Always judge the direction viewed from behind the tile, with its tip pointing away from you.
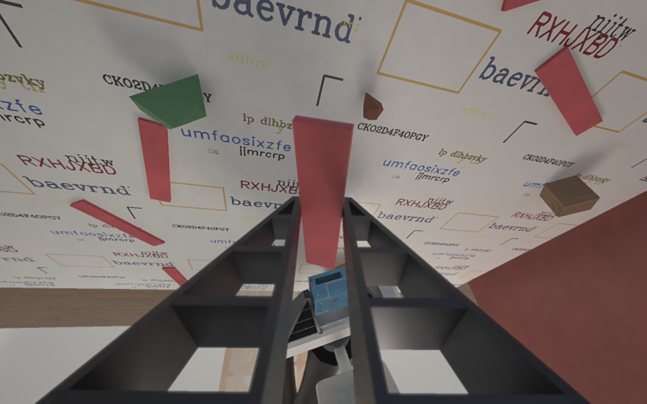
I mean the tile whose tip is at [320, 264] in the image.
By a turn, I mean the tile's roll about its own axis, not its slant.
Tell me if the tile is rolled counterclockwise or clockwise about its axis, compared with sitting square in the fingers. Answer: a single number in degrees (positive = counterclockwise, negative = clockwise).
-13.6
